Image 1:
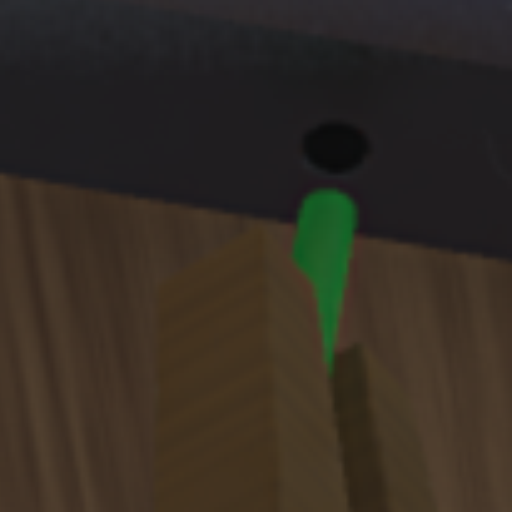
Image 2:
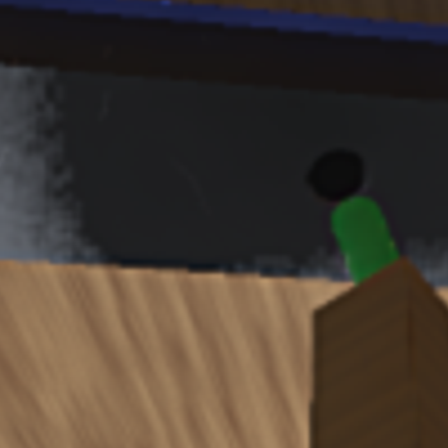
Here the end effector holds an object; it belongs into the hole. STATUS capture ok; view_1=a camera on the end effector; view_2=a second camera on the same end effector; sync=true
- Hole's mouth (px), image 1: (335, 150)
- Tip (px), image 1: (328, 214)
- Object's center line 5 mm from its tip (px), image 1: (322, 245)
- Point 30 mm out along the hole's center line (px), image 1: (332, 399)
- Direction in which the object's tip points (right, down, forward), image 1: [0.20, -0.41, 0.89]
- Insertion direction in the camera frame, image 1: [0.10, -0.55, 0.83]
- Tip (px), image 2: (356, 217)
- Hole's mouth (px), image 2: (337, 177)
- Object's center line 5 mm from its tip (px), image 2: (369, 252)
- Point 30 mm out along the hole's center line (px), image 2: (390, 355)
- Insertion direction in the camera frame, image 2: [-0.10, -0.42, 0.90]
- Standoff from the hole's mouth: 8.3 mm
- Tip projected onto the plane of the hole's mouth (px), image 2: (342, 174)
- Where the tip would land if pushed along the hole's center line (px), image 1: (329, 153)
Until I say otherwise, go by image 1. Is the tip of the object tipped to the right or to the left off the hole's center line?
Right
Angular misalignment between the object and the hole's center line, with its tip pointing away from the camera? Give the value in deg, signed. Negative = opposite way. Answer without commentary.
9
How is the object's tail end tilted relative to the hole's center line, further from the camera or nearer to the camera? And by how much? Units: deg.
9° nearer
